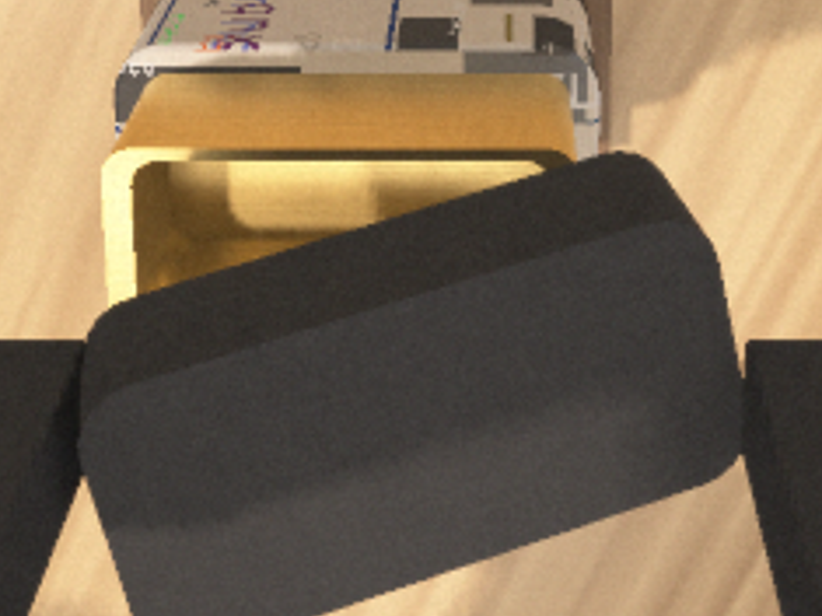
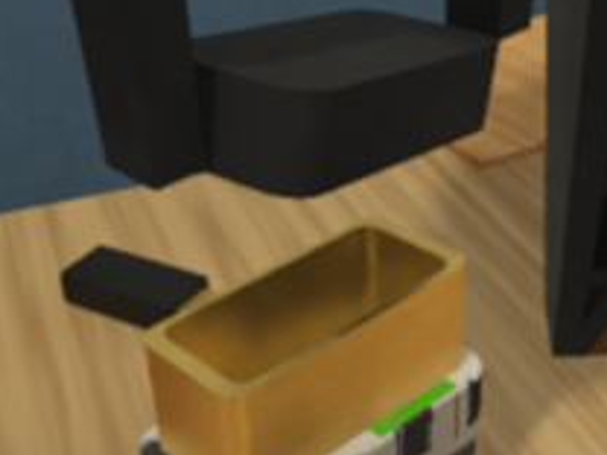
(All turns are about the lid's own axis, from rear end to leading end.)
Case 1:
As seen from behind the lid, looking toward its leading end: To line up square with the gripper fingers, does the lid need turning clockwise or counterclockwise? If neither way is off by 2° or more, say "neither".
clockwise
